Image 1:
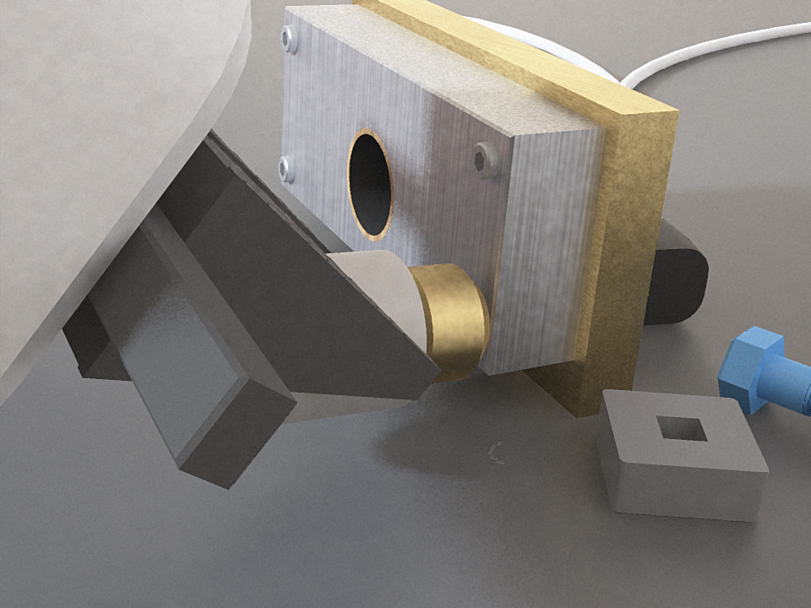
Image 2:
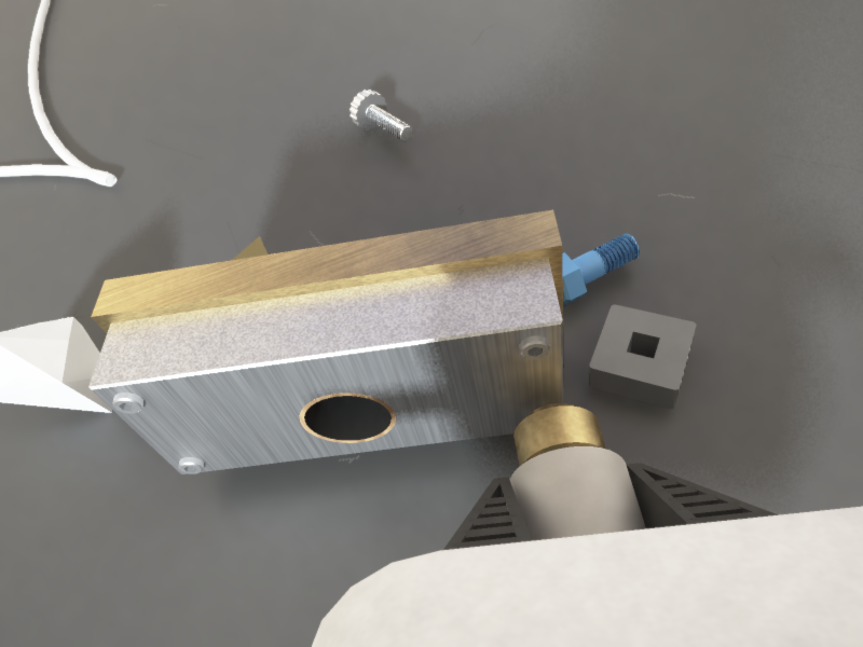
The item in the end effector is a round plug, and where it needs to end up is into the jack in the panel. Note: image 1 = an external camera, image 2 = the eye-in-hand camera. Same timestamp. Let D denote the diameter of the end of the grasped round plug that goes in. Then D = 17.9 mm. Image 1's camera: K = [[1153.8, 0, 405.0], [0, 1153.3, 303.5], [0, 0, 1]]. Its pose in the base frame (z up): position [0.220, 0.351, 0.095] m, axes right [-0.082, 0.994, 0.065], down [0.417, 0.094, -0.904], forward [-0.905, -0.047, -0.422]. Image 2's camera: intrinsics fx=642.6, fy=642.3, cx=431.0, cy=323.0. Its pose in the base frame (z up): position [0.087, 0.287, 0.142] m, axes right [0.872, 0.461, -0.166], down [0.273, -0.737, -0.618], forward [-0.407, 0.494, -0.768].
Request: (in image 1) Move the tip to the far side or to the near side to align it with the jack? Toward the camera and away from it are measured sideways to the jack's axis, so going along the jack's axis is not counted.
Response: far side
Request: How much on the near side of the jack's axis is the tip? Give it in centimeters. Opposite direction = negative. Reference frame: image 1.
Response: +3.68
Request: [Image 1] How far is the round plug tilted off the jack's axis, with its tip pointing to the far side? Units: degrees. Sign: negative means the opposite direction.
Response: +3
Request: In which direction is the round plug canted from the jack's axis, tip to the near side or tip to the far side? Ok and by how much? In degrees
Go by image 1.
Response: 3° to the far side
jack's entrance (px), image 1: (369, 185)
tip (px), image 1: (467, 320)
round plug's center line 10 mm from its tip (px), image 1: (410, 326)
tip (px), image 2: (553, 420)
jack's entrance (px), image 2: (348, 419)
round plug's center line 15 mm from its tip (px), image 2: (568, 482)
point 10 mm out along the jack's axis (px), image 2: (346, 461)
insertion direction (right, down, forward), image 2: [-0.05, -0.77, 0.63]
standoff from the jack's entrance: 0.26 cm
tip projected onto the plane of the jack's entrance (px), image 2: (551, 409)
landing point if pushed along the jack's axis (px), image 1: (482, 317)
